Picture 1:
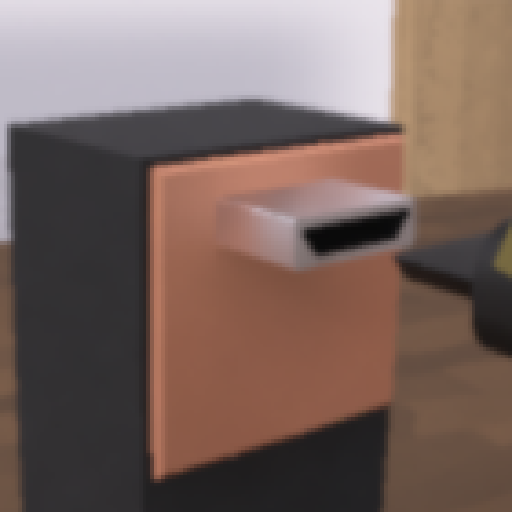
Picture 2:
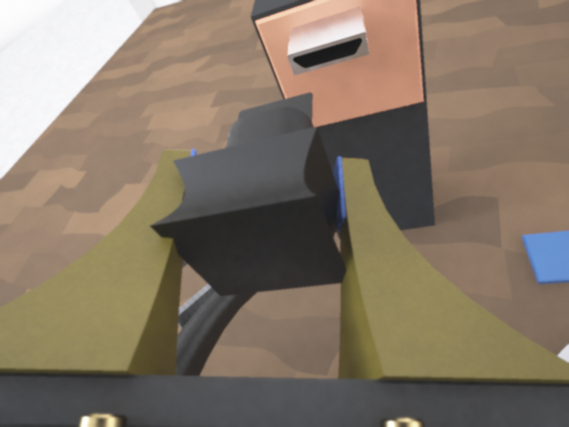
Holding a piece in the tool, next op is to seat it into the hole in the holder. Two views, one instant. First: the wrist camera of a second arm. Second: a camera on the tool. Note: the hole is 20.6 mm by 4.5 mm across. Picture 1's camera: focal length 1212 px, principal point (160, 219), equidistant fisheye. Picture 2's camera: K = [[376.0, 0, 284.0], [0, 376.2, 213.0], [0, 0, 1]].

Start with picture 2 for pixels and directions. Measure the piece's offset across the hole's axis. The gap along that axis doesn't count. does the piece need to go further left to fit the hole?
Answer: no
